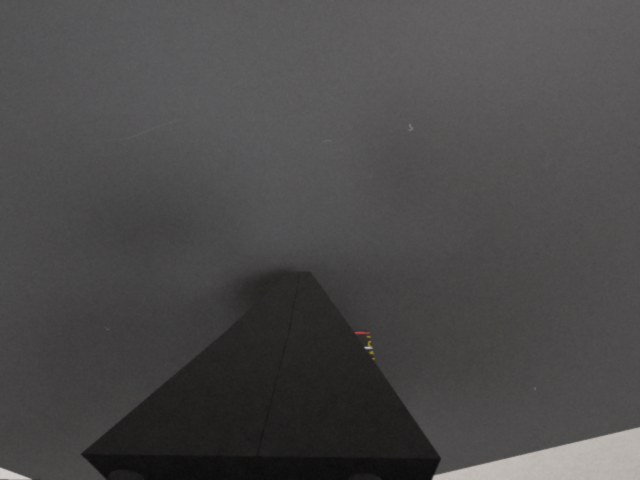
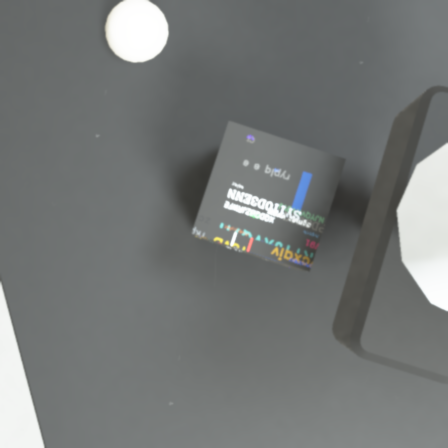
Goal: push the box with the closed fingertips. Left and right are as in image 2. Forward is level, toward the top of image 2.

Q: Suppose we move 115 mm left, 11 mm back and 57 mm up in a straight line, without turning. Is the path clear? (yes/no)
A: no
